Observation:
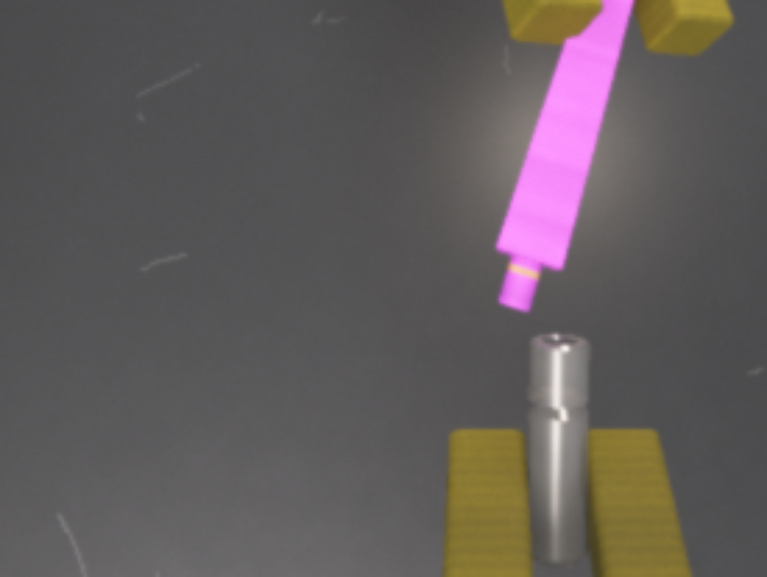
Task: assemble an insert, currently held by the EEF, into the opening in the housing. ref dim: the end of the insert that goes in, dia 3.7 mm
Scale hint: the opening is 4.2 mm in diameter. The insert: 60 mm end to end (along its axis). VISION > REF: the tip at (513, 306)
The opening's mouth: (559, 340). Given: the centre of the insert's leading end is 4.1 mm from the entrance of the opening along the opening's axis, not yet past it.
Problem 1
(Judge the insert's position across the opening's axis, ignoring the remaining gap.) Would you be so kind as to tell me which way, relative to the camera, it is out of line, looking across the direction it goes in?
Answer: Toward the camera
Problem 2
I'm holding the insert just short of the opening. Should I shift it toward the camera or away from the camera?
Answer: I should shift it away from the camera.
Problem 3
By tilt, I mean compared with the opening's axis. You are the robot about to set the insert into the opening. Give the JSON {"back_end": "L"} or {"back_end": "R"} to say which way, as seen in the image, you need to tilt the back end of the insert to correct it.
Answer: {"back_end": "L"}
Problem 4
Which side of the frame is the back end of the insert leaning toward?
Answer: Right
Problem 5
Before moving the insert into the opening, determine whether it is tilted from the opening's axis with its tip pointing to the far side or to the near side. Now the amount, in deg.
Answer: 10° to the near side
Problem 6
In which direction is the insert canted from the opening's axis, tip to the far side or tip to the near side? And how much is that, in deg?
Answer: 10° to the near side
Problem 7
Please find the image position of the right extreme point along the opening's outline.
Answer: (577, 340)
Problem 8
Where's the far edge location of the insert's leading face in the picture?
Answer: (512, 306)
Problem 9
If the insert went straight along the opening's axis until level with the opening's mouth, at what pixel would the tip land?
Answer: (512, 343)
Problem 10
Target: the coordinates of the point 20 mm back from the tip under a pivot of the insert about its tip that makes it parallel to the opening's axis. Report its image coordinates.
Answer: (516, 133)
